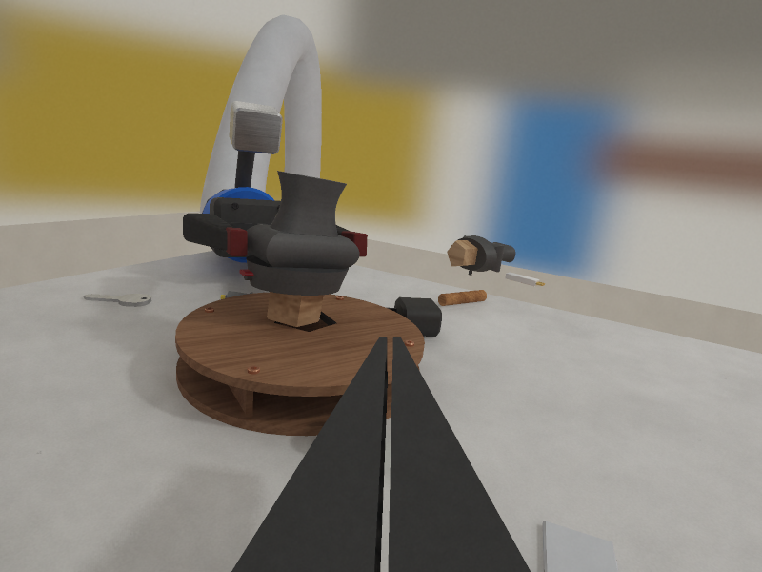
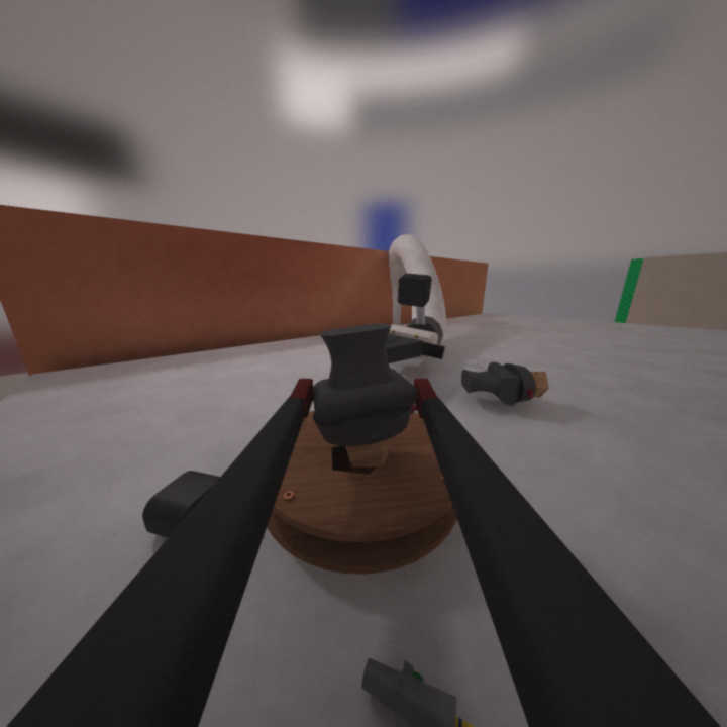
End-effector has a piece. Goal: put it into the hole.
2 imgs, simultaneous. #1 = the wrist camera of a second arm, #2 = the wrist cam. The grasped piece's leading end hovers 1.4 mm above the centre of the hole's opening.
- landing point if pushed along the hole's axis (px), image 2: (368, 455)

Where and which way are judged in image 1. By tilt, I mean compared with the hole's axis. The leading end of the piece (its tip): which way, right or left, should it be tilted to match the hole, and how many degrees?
Right, 5°

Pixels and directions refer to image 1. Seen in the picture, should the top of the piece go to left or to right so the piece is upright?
left
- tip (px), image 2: (368, 453)
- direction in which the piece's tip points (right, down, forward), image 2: [0.10, 0.95, 0.29]
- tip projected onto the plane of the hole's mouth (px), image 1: (291, 320)
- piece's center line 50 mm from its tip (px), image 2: (360, 376)
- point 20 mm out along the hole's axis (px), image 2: (355, 426)

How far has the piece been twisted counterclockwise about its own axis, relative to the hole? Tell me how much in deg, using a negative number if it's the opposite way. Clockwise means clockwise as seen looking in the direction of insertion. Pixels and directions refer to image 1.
5

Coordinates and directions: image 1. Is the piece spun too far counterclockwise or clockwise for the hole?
Counterclockwise
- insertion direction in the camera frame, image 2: [0.00, 0.96, 0.28]
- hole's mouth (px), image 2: (356, 456)
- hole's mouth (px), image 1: (305, 319)
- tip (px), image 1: (291, 317)
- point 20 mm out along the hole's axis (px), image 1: (307, 285)
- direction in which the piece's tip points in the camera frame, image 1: [-0.19, 0.96, 0.22]

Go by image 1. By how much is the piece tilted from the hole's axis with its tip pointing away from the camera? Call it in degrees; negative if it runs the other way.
-2

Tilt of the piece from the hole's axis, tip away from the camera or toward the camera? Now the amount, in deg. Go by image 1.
toward, 2°

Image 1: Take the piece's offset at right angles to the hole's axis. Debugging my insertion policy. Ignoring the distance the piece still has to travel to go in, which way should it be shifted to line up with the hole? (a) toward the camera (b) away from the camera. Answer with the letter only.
b

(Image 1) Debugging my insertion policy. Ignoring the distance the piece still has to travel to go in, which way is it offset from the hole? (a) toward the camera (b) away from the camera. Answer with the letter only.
a
